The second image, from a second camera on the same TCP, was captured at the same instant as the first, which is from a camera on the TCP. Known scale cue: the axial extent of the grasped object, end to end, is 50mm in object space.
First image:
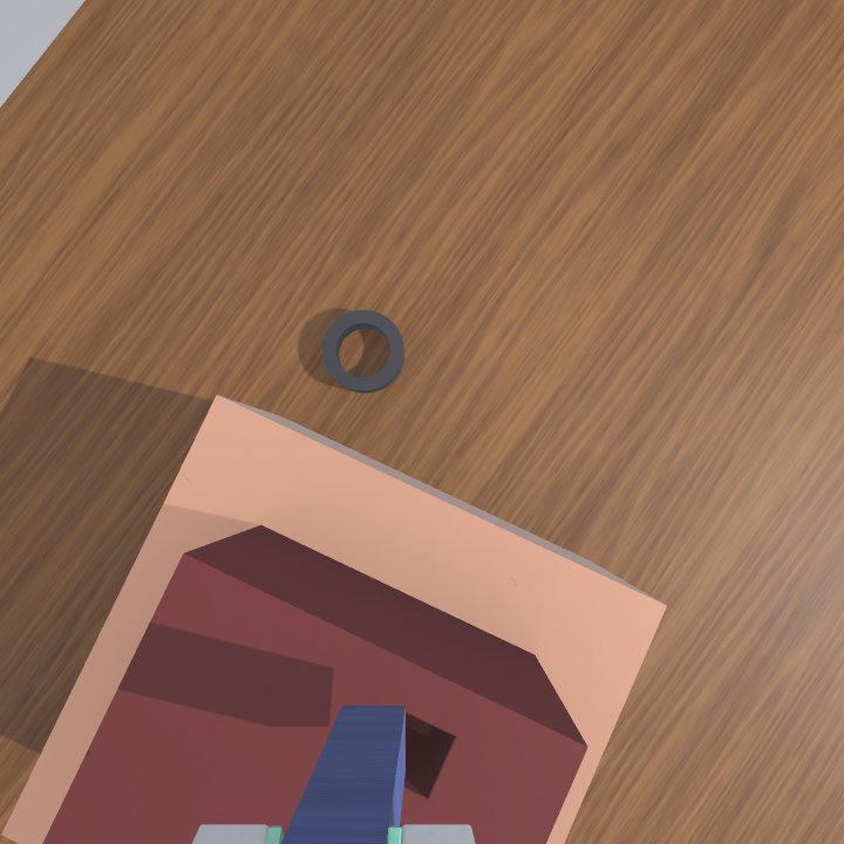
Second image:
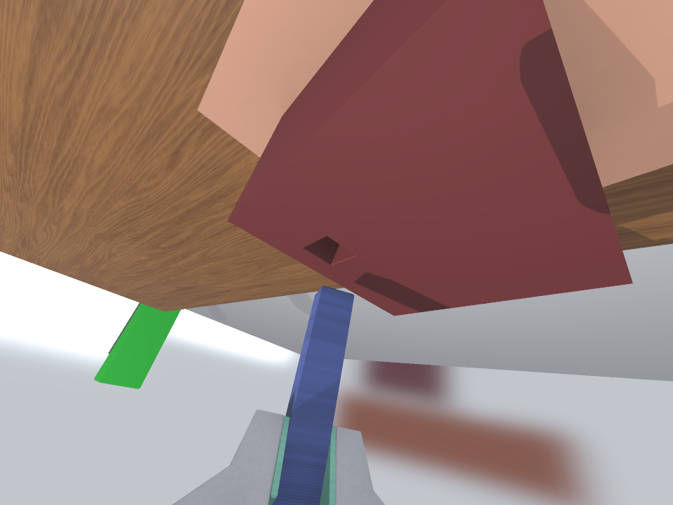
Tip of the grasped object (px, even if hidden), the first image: (373, 737)
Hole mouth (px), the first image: (411, 753)
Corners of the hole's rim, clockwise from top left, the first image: (395, 708), (454, 737), (427, 799), (367, 769)
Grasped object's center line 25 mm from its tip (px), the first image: (353, 818)
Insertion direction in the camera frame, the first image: [0.01, 0.07, 1.00]
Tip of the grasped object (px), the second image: (334, 294)
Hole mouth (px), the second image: (329, 252)
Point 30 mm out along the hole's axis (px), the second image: (303, 356)
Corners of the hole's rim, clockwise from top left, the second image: (303, 248), (327, 236), (355, 255), (330, 265)
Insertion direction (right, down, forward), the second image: [0.18, -0.84, 0.51]
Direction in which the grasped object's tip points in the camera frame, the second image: [0.19, -0.87, 0.46]
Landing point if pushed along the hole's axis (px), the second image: (339, 266)
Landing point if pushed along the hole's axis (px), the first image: (378, 713)
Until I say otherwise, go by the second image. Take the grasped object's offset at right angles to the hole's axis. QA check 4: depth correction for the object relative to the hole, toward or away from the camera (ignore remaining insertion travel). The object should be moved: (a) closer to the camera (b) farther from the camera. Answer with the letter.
a
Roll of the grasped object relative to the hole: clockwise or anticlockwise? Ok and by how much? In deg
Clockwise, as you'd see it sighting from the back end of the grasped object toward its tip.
Anticlockwise, 25°
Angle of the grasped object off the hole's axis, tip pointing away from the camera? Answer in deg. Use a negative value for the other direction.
-3
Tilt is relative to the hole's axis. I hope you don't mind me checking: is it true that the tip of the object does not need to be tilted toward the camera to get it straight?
Yes
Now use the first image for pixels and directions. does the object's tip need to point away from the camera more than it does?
no
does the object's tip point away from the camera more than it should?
yes
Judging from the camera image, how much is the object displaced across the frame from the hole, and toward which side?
6.3 mm toward the left
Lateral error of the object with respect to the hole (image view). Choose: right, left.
Left
